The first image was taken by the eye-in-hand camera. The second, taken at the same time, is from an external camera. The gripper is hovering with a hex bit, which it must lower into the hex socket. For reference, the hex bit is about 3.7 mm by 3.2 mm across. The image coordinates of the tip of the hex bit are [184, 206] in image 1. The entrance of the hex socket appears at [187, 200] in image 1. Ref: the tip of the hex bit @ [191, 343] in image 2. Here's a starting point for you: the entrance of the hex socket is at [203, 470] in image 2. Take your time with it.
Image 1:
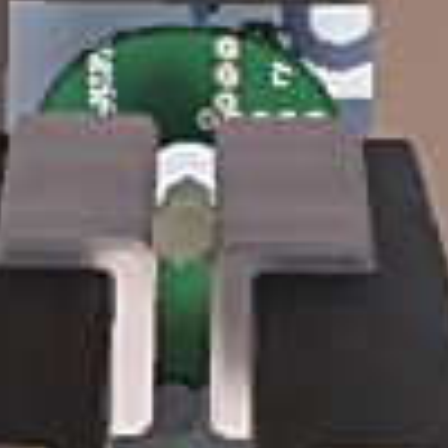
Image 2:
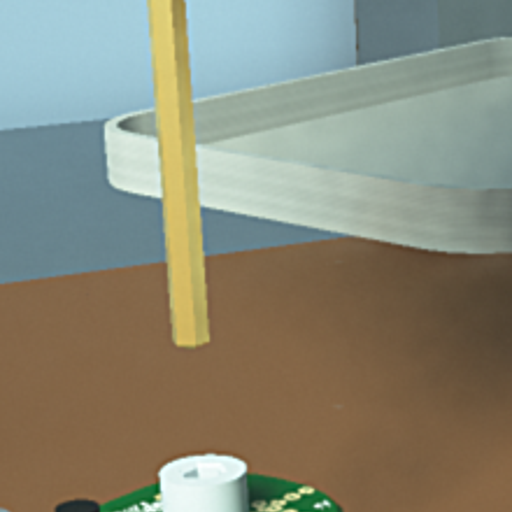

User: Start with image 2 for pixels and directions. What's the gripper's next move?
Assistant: It's lined up and straight, so push it straight in.
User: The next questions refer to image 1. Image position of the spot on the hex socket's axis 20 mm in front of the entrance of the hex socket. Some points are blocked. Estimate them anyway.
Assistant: [187, 207]
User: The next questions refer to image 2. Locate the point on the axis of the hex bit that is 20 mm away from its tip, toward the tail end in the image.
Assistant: [176, 144]
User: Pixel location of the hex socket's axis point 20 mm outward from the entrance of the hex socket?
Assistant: [188, 281]
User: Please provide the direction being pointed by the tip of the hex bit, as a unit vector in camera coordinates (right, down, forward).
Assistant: [0.01, 0.93, 0.36]
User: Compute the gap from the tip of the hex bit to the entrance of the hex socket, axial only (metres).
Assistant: 0.014
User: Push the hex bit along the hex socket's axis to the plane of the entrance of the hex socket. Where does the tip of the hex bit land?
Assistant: [201, 470]
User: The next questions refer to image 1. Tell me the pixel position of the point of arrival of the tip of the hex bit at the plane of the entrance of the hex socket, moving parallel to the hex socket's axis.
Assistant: [185, 201]
